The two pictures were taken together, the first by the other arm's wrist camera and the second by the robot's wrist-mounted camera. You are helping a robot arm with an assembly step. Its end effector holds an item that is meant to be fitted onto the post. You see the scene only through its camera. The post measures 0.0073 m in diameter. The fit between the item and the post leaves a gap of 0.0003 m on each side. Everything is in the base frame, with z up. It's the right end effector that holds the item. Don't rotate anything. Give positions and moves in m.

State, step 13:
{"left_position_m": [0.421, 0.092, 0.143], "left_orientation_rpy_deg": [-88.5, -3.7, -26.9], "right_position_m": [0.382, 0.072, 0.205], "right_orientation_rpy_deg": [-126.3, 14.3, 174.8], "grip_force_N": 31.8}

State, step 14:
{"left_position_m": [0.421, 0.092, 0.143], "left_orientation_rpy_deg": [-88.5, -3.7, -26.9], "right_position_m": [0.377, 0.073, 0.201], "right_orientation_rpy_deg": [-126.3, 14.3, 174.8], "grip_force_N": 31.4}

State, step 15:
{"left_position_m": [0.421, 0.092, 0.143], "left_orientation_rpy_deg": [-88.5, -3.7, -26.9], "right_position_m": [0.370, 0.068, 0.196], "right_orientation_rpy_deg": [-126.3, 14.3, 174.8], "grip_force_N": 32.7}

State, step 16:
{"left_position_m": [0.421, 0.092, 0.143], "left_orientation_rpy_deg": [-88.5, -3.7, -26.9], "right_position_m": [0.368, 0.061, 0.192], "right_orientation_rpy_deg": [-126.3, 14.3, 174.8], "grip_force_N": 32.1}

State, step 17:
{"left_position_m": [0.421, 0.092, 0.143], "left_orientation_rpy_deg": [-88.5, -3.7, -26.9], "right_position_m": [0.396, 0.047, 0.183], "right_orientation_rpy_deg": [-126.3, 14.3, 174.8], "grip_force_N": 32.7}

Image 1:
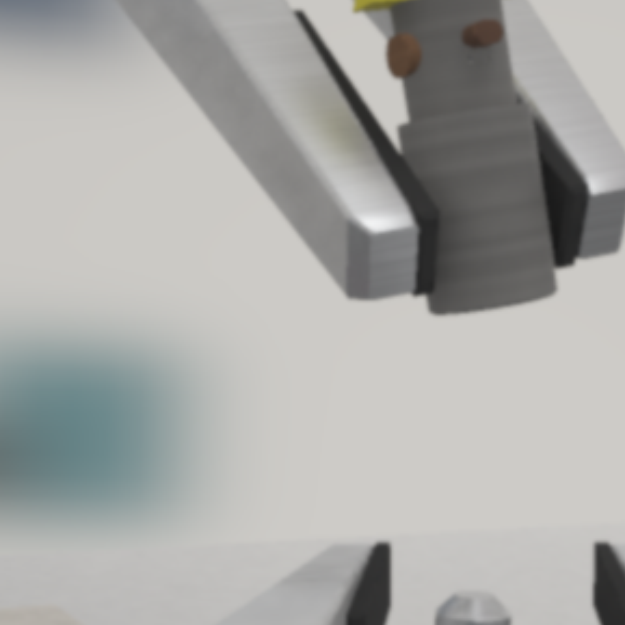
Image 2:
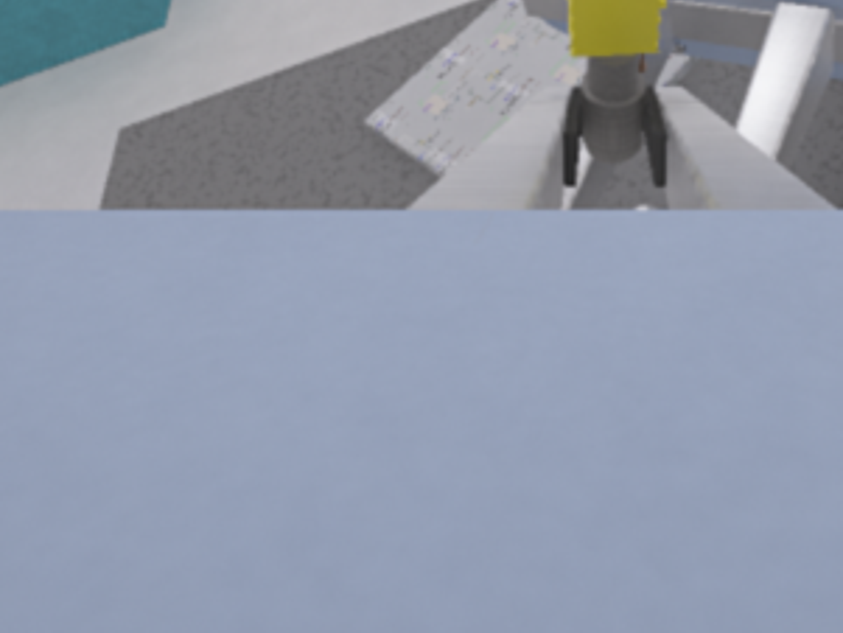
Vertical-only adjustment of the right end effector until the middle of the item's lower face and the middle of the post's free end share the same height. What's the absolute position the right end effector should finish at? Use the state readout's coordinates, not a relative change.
[0.396, 0.047, 0.156]
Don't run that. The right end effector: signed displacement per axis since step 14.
[0.019, -0.026, -0.018]
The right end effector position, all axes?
[0.396, 0.047, 0.183]
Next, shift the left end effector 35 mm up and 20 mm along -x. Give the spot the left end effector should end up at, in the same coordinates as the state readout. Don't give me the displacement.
[0.401, 0.092, 0.178]
